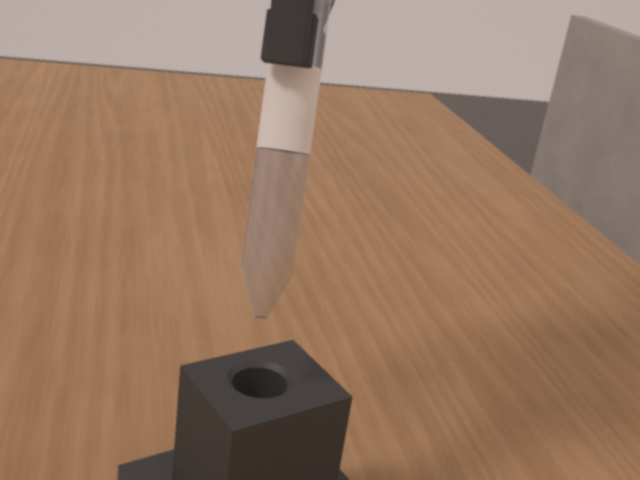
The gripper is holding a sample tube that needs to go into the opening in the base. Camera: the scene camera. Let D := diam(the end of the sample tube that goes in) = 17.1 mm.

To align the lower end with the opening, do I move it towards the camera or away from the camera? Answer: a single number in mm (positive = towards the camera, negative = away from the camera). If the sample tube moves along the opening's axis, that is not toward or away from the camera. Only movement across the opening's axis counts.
-7
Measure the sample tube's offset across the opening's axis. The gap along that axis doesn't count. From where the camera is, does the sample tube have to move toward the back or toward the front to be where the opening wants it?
back
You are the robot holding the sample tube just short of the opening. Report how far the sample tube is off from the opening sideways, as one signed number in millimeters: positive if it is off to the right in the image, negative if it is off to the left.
-2 mm
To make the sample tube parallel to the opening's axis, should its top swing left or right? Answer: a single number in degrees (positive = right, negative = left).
-1
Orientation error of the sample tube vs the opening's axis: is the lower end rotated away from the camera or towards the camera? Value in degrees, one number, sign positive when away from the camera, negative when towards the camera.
-21
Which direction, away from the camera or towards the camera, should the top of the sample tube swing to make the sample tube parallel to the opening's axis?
towards
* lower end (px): (260, 317)
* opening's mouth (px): (260, 378)
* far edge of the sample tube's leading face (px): (260, 316)
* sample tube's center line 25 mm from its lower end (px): (271, 240)
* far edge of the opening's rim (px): (261, 363)
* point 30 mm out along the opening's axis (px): (269, 302)
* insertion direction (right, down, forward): [-0.13, 0.90, 0.41]
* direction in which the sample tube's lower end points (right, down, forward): [-0.14, 0.99, 0.05]
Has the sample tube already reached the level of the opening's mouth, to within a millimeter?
no
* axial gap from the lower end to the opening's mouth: 28 mm
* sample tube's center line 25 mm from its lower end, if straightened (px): (268, 247)
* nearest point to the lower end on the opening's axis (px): (268, 308)
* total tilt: 21°
